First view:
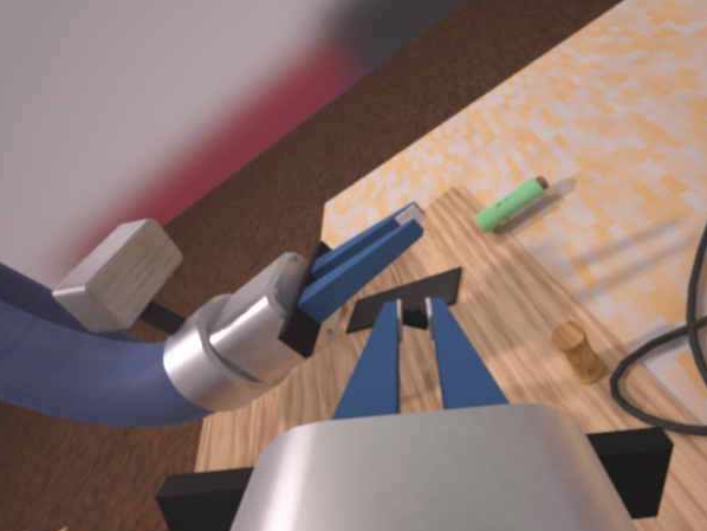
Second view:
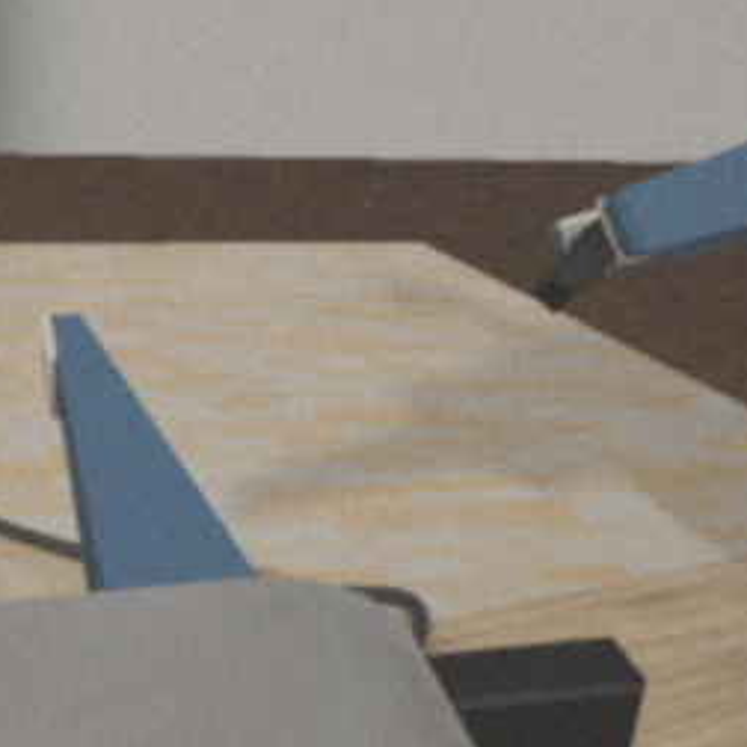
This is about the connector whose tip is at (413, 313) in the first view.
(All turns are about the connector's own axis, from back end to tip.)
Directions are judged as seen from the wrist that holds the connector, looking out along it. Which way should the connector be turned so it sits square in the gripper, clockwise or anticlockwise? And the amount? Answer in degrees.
Anticlockwise, 18°
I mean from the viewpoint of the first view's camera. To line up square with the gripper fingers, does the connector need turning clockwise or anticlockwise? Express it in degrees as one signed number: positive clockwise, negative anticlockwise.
-18
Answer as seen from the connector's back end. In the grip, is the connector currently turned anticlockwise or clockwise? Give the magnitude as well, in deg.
Clockwise, 18°
